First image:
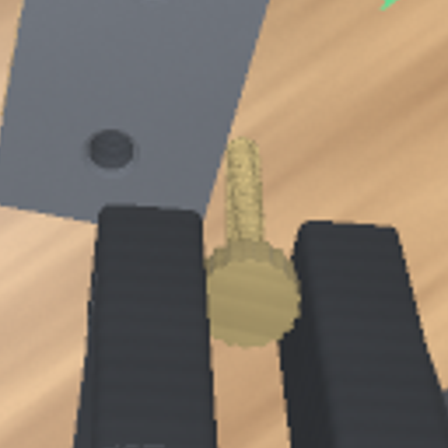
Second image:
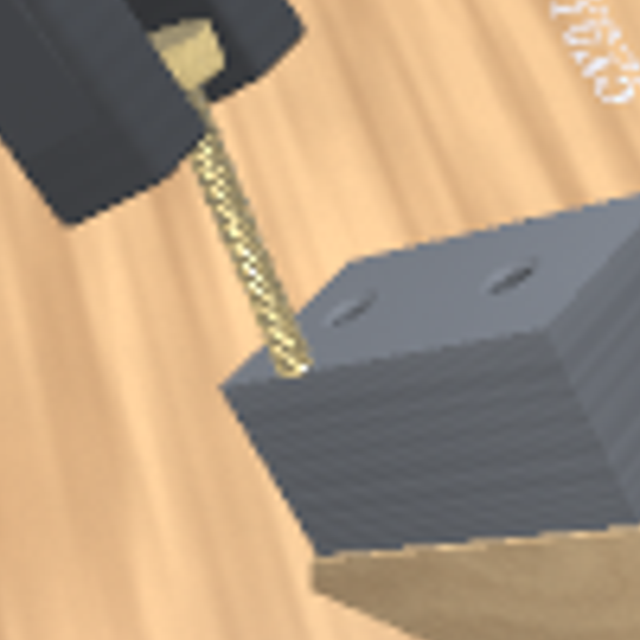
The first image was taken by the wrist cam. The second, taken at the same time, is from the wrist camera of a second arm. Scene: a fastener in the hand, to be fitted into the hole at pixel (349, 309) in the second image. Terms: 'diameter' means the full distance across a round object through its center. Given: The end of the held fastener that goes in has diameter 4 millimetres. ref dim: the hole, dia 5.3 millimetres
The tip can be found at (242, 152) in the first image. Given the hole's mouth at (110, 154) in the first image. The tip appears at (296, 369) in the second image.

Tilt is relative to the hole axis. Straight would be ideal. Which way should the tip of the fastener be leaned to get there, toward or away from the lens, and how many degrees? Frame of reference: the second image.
Toward the lens, 2.4°

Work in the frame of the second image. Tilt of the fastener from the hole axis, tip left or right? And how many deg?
left, 6.7 degrees

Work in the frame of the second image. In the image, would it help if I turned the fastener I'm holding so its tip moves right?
Yes

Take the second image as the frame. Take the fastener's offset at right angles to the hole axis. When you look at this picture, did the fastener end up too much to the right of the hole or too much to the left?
left

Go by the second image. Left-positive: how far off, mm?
7.8 mm

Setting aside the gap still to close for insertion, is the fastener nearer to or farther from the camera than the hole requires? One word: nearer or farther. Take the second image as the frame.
nearer
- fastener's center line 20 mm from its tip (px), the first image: (245, 234)
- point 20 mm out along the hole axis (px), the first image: (102, 256)
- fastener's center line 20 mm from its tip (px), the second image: (218, 180)
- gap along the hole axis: 1.3 mm
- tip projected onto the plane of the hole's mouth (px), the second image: (302, 380)
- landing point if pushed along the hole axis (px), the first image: (241, 146)
